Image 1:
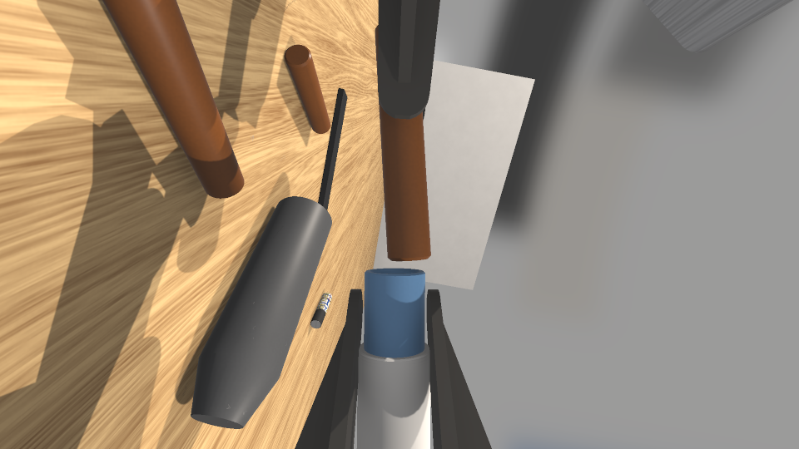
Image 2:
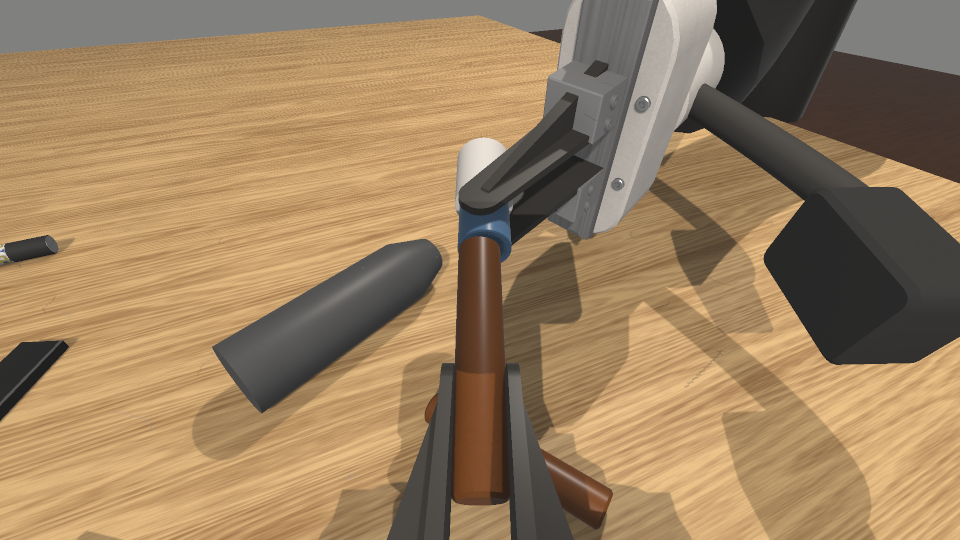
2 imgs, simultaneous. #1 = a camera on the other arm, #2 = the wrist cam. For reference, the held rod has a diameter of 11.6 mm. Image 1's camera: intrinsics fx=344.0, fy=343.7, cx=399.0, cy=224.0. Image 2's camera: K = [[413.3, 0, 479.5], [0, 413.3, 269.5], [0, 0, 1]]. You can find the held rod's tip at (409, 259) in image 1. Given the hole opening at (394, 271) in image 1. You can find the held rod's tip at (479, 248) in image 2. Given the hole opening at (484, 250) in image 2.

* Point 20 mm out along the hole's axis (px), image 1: (395, 194)
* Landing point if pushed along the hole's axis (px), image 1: (409, 270)
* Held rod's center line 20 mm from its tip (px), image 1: (405, 184)
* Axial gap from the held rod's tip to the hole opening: 3 mm
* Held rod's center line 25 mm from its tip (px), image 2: (479, 327)
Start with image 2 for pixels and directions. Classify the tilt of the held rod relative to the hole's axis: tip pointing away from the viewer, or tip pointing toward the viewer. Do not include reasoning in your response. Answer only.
Toward
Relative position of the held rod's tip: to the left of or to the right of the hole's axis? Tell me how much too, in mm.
1 mm left
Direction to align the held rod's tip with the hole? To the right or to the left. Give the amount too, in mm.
1 mm right
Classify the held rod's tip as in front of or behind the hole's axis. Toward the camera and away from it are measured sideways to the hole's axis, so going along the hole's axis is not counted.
In front
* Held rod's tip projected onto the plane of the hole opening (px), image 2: (479, 240)
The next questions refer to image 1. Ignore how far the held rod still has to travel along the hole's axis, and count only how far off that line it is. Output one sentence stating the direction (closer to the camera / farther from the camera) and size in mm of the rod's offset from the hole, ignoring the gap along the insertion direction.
The rod is 2 mm farther from the camera.
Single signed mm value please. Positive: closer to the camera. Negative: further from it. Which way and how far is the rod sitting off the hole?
-2
